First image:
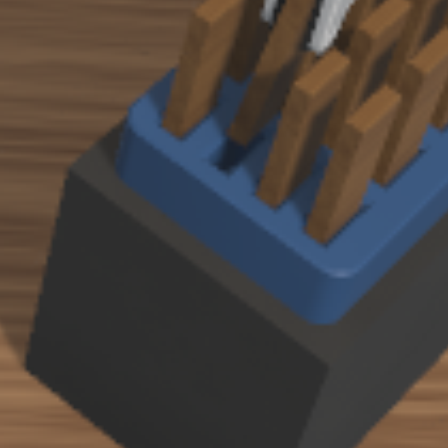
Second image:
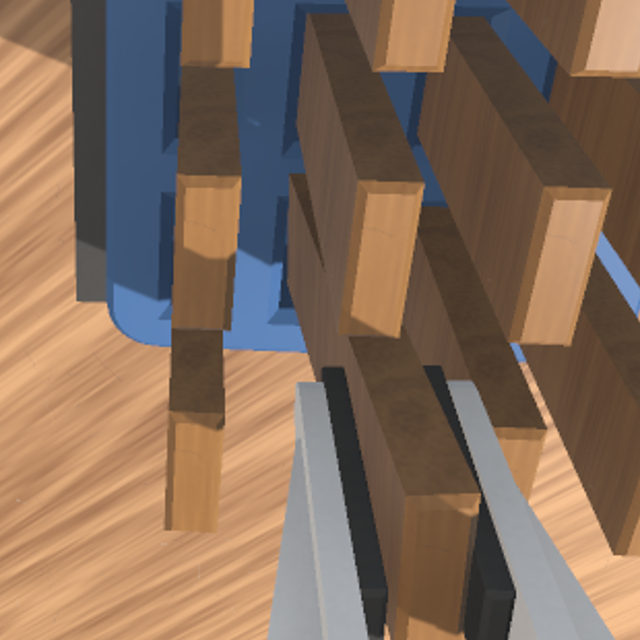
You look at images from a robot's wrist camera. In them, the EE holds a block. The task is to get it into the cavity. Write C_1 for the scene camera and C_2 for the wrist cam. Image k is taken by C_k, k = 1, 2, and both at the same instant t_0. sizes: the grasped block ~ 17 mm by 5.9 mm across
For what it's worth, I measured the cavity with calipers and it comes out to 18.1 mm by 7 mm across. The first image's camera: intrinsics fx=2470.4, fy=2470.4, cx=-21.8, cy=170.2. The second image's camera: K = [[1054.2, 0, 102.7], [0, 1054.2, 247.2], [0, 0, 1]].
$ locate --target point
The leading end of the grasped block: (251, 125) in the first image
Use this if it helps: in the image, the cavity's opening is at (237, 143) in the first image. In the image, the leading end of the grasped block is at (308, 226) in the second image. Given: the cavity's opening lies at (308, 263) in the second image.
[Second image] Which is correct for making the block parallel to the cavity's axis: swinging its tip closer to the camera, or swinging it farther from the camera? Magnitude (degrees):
2 degrees closer
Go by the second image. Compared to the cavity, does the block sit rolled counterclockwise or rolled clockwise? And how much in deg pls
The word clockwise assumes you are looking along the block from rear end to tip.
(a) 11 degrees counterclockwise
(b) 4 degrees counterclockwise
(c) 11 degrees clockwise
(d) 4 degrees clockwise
b
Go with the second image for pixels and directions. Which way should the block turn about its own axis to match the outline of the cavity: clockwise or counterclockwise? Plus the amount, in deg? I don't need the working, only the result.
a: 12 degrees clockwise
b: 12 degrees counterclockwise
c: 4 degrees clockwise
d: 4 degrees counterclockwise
c
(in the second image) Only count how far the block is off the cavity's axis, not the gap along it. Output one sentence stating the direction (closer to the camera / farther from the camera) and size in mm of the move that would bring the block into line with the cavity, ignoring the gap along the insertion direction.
Move it 7 mm farther from the camera.
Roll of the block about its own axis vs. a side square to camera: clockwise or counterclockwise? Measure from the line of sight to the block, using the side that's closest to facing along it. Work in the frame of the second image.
Clockwise
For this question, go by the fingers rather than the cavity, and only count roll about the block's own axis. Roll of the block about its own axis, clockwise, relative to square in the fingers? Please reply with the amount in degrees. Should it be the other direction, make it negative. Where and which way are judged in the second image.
0
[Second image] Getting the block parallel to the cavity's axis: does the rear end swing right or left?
Left
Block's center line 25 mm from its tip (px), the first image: (278, 67)
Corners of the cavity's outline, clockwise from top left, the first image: (207, 155), (247, 118), (268, 132), (227, 170)
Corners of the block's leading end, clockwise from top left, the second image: (294, 176), (325, 175), (322, 273), (292, 275)
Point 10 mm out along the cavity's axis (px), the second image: (315, 301)
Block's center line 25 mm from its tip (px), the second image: (341, 317)
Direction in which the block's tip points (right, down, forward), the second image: [0.02, -0.45, 0.89]
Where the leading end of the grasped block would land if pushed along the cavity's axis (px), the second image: (307, 221)
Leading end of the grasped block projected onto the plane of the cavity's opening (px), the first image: (250, 128)
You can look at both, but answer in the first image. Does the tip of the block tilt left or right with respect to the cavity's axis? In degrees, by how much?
5 degrees left
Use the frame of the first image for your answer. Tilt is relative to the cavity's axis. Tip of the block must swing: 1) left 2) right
2
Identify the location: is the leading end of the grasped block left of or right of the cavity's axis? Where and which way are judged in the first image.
Right
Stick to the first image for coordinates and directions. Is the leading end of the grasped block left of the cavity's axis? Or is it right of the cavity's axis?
Right
